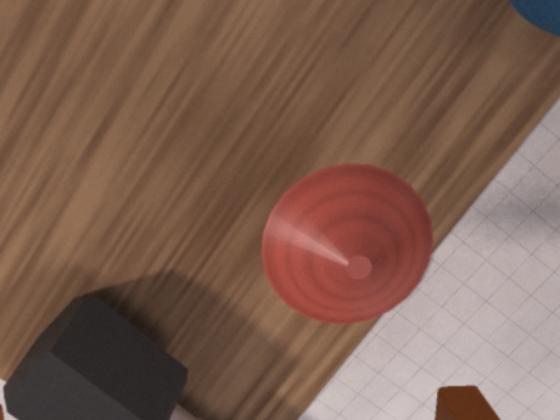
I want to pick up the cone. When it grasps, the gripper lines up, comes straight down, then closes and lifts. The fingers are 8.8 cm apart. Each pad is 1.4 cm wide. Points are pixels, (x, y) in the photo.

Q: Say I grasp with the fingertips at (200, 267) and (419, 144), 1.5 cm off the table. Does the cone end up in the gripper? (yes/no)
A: no
